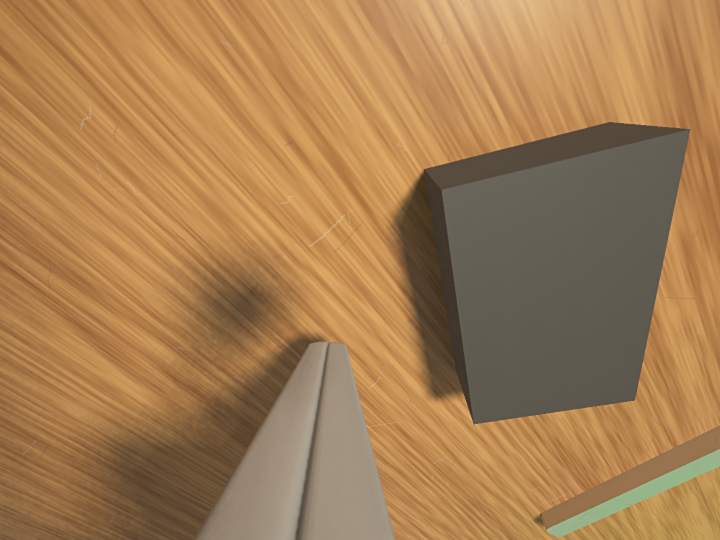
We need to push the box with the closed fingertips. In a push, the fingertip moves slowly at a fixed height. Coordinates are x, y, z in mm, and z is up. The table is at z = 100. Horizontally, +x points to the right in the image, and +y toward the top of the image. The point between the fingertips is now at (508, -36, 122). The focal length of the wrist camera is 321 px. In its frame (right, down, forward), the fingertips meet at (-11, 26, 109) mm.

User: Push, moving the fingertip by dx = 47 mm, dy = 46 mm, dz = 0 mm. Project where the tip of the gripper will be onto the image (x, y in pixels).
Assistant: (492, 217)

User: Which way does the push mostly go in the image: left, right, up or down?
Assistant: right

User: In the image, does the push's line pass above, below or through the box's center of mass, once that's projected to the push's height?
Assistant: Above it

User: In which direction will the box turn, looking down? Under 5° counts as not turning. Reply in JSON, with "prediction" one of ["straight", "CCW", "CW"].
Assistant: {"prediction": "CW"}

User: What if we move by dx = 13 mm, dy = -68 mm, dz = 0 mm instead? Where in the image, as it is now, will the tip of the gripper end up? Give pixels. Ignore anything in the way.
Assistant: (365, 467)

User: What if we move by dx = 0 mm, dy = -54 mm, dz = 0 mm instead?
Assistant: (334, 446)

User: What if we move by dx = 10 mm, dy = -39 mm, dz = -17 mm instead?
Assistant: (358, 389)
